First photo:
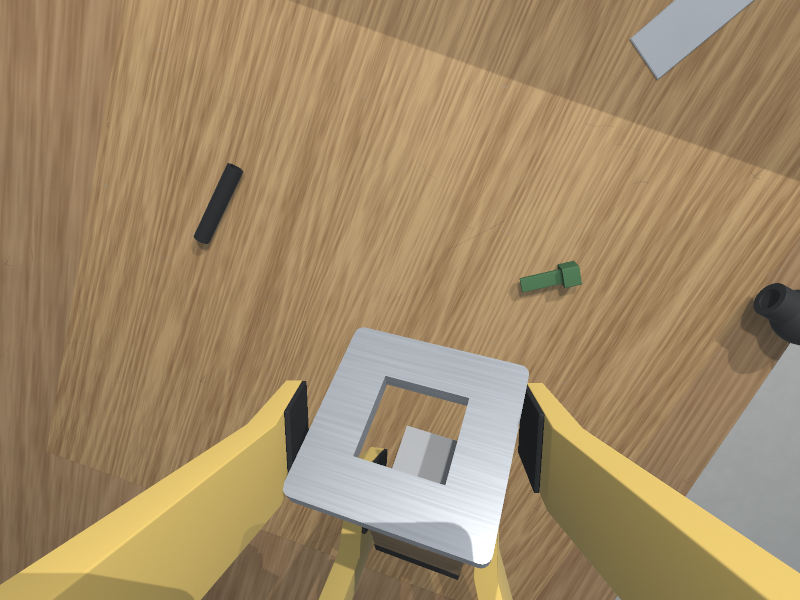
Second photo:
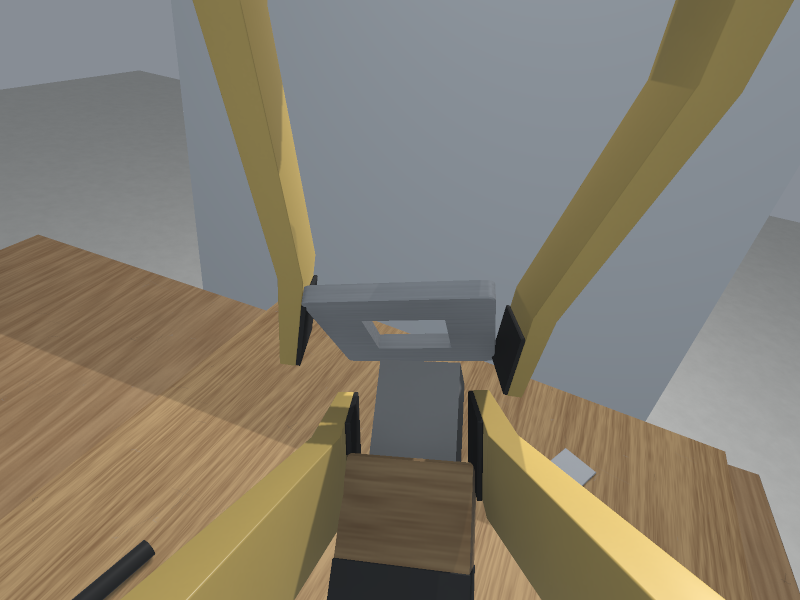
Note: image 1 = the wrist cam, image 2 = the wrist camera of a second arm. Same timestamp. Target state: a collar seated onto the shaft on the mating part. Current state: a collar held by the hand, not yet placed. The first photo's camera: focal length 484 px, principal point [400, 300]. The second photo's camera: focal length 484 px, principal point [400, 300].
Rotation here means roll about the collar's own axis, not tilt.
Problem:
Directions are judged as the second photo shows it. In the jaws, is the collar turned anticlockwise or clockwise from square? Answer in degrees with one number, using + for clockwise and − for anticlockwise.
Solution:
-18
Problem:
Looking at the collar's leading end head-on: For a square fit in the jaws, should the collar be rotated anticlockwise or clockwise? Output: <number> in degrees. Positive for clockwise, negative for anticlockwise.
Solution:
+18
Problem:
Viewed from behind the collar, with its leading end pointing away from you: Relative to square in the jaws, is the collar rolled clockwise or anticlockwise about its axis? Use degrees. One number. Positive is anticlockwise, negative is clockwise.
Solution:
-18
